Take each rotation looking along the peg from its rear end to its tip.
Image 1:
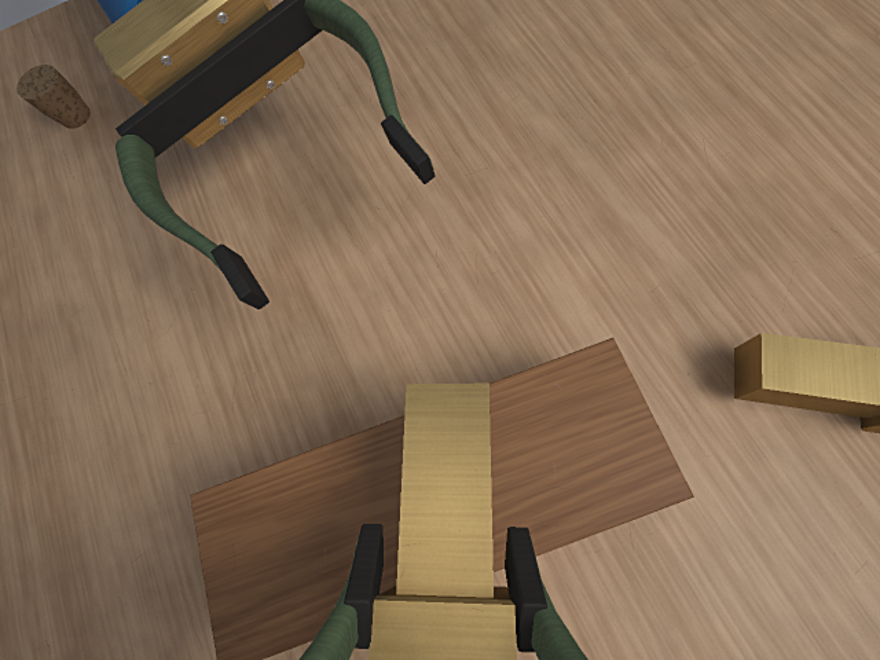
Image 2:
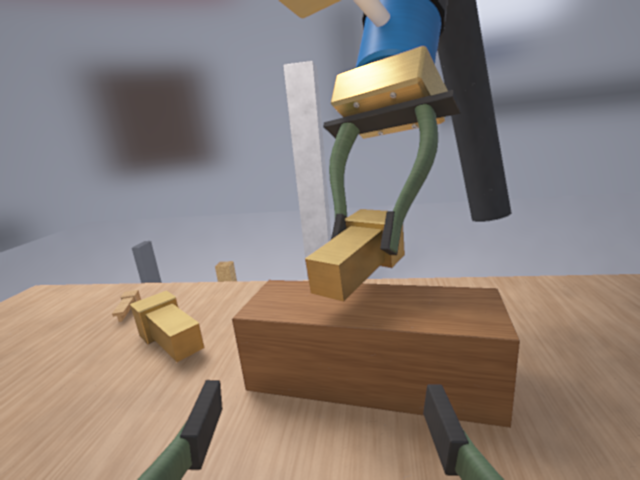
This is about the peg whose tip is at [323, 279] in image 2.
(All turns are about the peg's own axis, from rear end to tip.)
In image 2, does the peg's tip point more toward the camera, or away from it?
Toward

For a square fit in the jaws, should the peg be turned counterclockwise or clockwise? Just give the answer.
Clockwise

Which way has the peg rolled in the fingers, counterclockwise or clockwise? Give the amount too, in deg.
6 degrees counterclockwise
